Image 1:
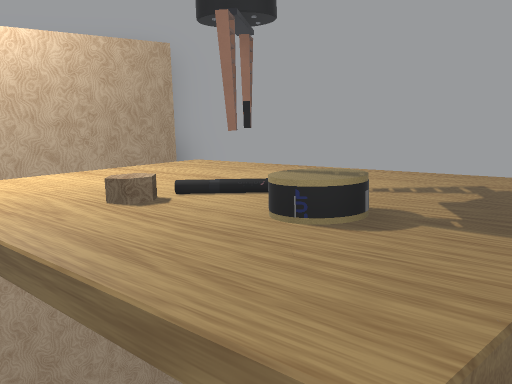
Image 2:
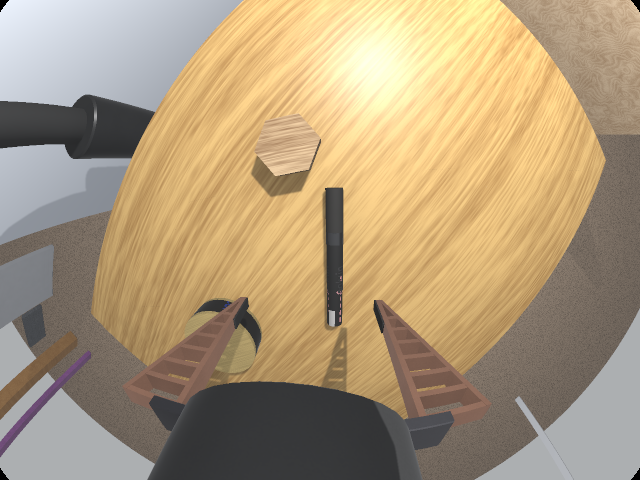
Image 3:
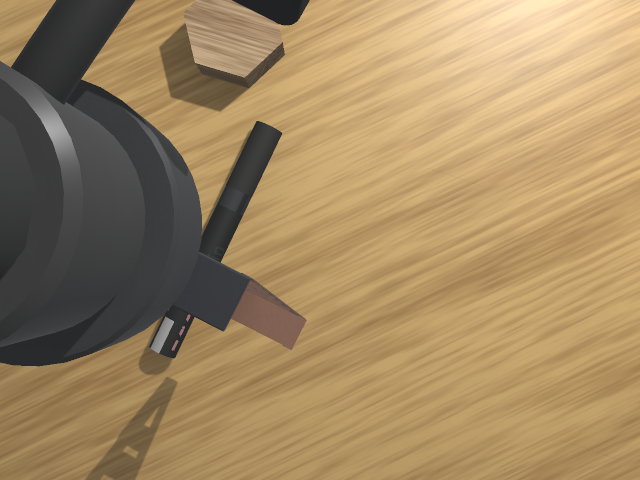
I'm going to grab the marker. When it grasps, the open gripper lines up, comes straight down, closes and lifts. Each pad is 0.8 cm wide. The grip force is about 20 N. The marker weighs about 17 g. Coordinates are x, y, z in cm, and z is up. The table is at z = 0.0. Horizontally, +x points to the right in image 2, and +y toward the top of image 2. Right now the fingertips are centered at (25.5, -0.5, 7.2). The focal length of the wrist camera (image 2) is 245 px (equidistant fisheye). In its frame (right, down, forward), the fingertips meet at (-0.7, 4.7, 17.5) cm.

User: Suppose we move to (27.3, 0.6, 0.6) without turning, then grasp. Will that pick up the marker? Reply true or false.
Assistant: true
